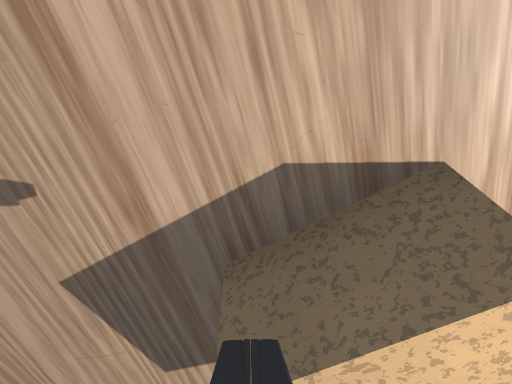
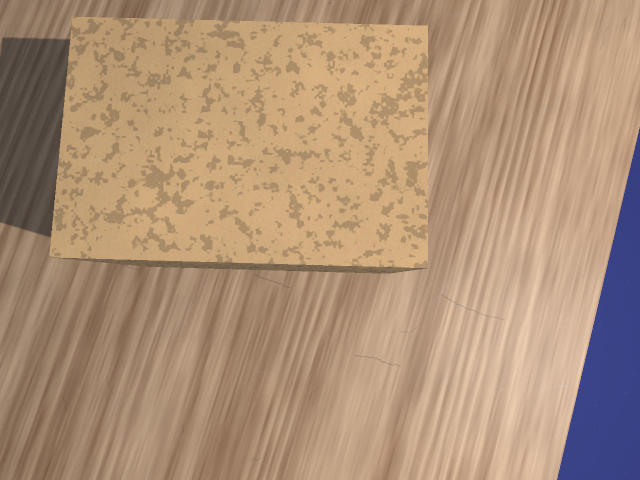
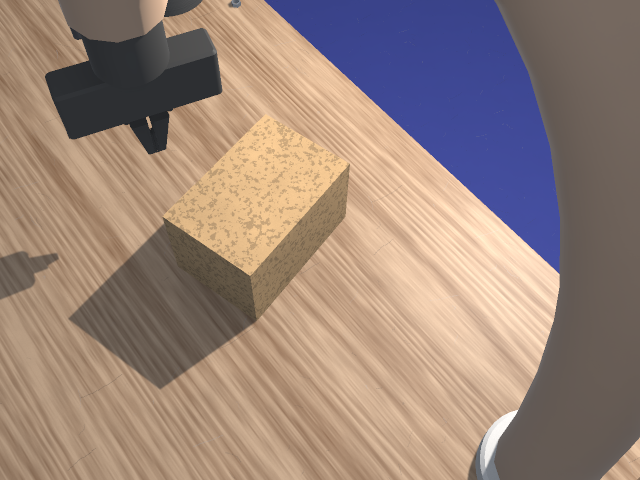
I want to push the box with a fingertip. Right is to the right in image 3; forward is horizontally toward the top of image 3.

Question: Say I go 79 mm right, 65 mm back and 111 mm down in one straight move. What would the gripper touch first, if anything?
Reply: The box
